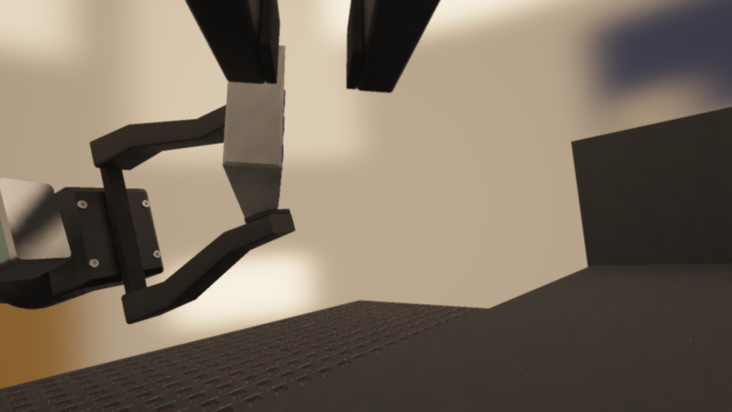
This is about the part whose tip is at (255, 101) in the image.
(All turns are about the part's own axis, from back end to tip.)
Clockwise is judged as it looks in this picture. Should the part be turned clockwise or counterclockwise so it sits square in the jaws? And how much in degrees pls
Counterclockwise, 16°
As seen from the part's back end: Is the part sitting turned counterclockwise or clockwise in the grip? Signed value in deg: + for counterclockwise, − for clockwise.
+16
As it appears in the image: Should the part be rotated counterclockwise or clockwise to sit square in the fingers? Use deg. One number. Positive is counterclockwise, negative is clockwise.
+16
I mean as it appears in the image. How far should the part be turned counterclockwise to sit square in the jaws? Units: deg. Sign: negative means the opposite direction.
+16
